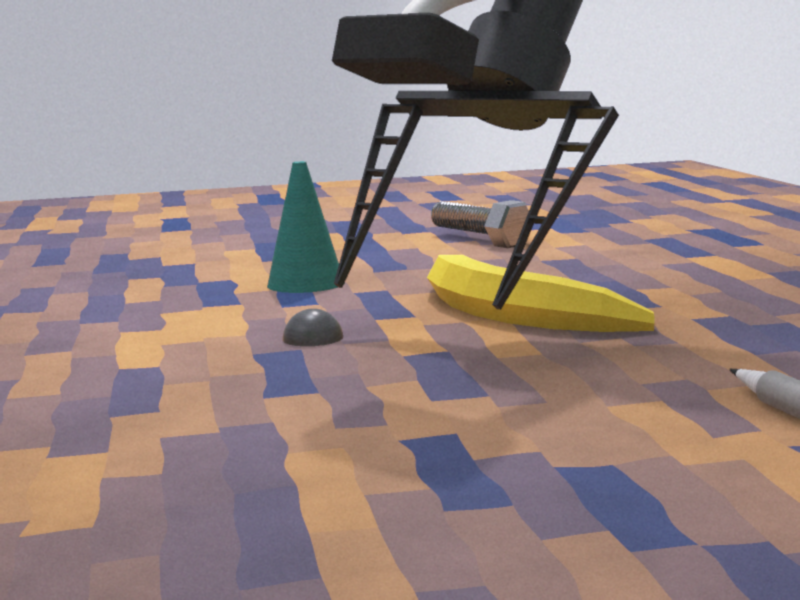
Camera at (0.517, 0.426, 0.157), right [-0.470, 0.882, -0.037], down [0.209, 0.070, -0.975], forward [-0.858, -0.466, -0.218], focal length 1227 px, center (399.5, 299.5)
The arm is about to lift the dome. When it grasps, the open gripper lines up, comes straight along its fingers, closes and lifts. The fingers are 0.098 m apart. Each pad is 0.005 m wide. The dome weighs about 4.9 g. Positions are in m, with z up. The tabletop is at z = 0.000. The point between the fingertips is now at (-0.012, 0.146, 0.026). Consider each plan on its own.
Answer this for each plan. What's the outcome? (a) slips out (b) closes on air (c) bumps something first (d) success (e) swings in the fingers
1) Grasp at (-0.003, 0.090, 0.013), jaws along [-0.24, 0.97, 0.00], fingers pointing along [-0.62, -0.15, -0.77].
a
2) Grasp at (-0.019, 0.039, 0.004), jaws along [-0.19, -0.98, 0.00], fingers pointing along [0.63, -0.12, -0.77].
c
